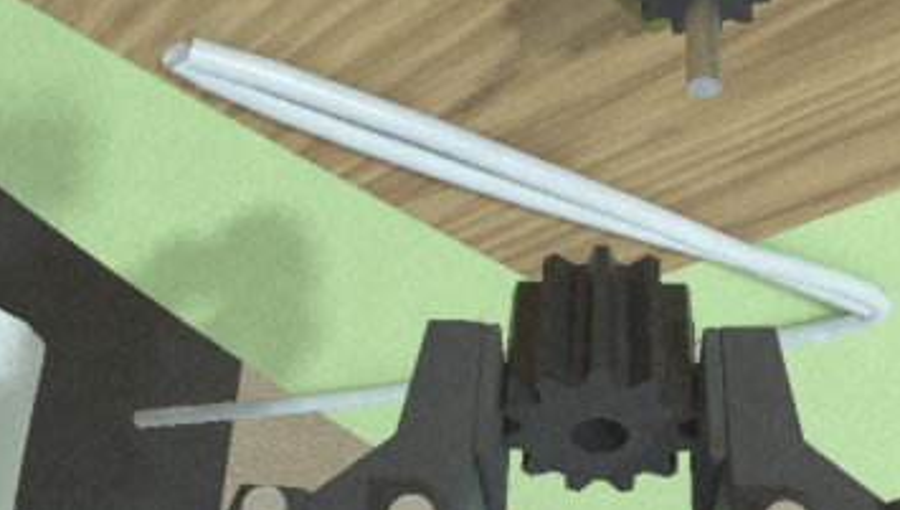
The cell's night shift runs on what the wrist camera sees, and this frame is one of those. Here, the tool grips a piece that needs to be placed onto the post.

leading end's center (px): [601, 313]
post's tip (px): [704, 87]
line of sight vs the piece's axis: 46°
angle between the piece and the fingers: 9°
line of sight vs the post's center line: 53°
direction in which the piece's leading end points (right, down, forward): [-0.03, -0.66, 0.75]

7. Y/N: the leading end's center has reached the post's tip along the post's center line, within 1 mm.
no
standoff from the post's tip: 38.6 mm
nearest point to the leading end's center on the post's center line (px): [712, 328]
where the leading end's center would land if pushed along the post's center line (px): [607, 67]

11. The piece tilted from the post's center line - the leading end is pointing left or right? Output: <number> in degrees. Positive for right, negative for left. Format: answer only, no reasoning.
-1

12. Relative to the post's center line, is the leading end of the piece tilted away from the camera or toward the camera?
away

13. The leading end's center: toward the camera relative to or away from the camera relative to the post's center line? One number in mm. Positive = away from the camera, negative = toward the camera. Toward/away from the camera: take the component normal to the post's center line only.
-4.9

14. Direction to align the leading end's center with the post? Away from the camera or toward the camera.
away
